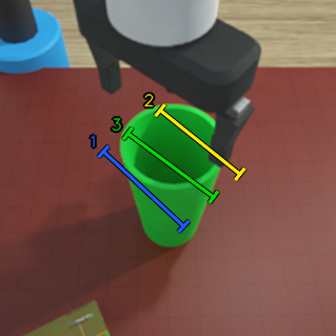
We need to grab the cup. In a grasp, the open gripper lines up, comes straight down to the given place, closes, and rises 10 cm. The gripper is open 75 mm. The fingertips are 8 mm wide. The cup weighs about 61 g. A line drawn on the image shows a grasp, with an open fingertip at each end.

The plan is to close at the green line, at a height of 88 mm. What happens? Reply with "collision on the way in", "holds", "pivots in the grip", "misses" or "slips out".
holds
